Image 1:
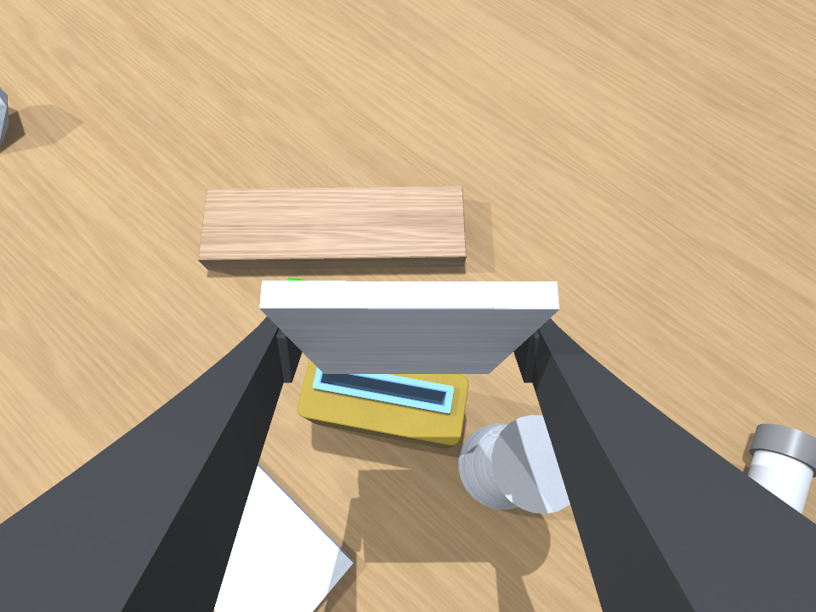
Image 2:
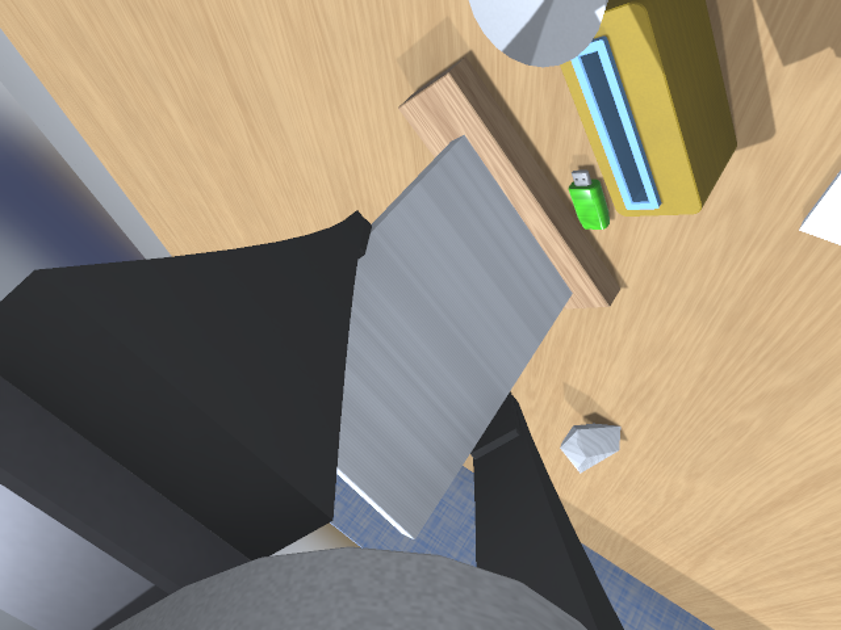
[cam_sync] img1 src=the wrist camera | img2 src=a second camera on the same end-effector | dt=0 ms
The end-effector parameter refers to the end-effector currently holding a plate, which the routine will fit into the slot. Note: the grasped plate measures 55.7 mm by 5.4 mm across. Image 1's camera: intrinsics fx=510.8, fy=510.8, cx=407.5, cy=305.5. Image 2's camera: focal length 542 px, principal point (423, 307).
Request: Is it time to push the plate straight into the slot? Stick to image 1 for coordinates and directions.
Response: Not yet. Roll the plate 10 degrees clockwise, as seen from its rear end. Move the plate 10.5 mm left and 2.0 mm up in the image. Then slide it straight in.
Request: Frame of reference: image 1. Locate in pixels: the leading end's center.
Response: (406, 366)
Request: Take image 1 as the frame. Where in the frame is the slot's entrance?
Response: (383, 387)
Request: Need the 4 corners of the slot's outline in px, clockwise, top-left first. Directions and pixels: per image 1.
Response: (323, 369), (446, 392), (444, 405), (320, 382)
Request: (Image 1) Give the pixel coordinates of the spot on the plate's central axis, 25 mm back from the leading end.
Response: (407, 352)
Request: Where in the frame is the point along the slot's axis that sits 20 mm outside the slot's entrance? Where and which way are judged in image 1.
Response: (381, 379)
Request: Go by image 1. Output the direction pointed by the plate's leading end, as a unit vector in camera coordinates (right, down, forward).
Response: [-0.01, 0.28, 0.96]
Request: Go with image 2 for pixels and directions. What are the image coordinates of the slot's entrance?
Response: (616, 134)
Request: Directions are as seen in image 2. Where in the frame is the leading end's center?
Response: (515, 220)
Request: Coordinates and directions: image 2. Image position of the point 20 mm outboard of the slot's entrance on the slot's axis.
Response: (589, 171)
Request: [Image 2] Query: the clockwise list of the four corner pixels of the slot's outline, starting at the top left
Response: (579, 57), (596, 51), (648, 202), (632, 203)
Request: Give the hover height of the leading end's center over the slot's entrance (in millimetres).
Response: 57.7 mm
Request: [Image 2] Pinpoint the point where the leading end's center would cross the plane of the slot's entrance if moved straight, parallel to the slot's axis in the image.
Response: (606, 105)
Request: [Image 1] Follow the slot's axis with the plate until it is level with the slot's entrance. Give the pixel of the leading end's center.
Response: (406, 391)
